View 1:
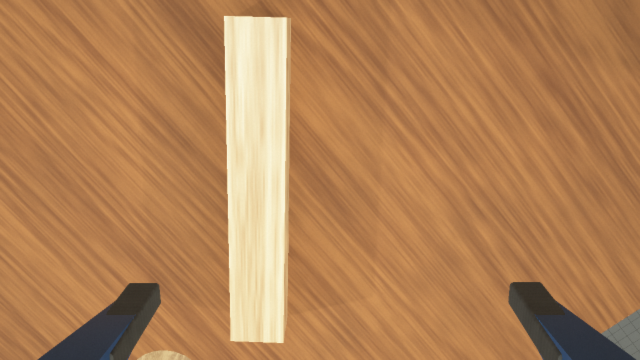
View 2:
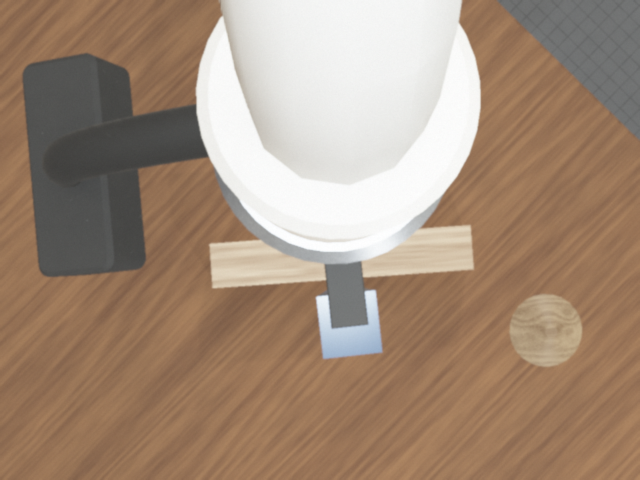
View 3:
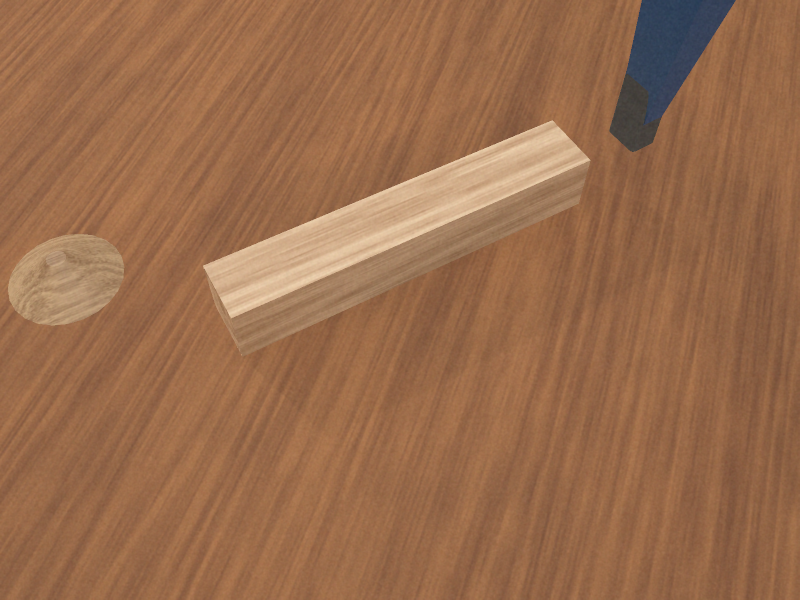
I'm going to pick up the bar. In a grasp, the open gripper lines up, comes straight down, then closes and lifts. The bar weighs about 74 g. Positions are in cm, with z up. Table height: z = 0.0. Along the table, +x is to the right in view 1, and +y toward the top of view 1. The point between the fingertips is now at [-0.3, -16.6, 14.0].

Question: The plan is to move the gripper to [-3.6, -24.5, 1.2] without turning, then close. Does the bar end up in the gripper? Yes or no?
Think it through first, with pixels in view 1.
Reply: Open fingertips: [180, 314] and [360, 313]
Their height above the table: 1.2 cm
Way in: clear.
The fingers overlap it by 1.5 cm from their tips.
Width at the pads: 2.6 cm
Once gripped, the pads press on it head-on.
Weight: about 74 g
Center of mass: [259, 185], 7.3 cm horizontally from the middle of where it's gripped
The pads can hold that.
Answer: Yes
